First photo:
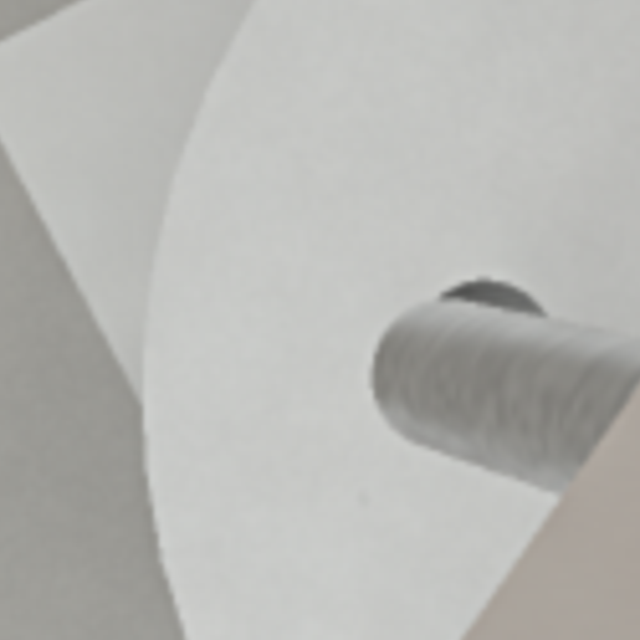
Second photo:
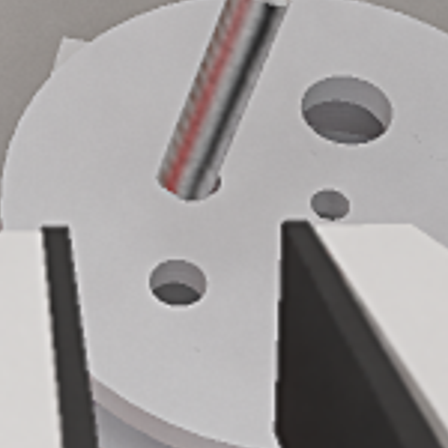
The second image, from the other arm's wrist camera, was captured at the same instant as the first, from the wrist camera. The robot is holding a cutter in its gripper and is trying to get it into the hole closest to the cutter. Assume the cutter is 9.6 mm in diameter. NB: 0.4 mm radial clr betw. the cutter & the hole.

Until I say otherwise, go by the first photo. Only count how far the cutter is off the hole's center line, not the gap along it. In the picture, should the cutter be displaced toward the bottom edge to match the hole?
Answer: Yes
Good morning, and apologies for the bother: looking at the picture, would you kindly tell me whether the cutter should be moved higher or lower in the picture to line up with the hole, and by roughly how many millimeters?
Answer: Lower, by 1.6 mm
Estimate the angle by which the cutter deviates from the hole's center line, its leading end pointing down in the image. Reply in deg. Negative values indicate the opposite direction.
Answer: +1
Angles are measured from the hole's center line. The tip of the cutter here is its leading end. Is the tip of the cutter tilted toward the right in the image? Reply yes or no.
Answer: no
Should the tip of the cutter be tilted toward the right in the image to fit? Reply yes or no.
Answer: yes
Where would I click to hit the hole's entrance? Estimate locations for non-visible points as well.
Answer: (485, 350)
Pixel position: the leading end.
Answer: (438, 372)
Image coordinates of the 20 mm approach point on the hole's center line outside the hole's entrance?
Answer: (452, 386)
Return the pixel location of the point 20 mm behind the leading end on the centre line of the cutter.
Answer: (566, 407)
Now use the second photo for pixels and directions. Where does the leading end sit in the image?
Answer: (181, 189)
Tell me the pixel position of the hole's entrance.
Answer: (178, 282)
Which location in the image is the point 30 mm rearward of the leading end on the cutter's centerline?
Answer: (246, 30)
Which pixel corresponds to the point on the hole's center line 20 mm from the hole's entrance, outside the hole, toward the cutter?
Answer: (186, 214)
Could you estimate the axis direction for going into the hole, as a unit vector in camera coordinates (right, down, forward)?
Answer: [0.01, 0.59, 0.81]
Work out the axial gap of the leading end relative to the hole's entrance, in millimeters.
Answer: 25.7 mm
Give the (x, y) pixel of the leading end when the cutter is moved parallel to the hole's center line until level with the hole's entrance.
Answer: (170, 278)
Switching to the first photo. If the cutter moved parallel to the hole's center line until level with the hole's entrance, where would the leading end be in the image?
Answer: (483, 328)
